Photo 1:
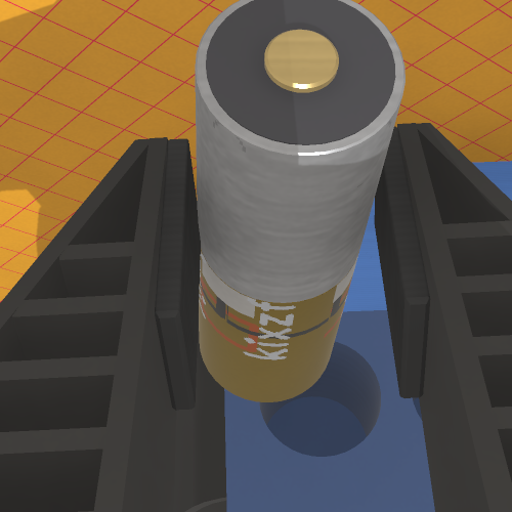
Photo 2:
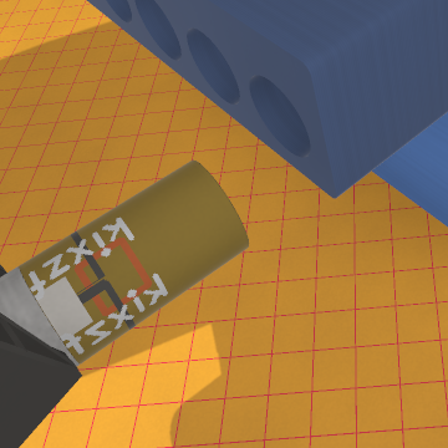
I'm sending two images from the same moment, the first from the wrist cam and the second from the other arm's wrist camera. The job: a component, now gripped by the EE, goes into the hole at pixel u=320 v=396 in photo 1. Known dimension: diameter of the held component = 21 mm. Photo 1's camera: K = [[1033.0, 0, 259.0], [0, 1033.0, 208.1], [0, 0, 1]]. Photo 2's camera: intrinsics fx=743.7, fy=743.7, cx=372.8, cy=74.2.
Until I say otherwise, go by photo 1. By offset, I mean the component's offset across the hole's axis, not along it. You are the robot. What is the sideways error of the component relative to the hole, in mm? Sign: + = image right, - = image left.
-9.4 mm
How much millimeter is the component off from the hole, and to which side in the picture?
9.4 mm to the left
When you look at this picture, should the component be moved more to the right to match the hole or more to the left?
right
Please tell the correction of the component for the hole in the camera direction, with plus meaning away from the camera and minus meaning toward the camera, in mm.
-1.1 mm
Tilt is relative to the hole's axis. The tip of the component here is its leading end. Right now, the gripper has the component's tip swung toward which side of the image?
Left
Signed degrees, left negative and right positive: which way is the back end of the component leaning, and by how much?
+3.5°
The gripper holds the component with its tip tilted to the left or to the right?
The tip is tilted to the left.
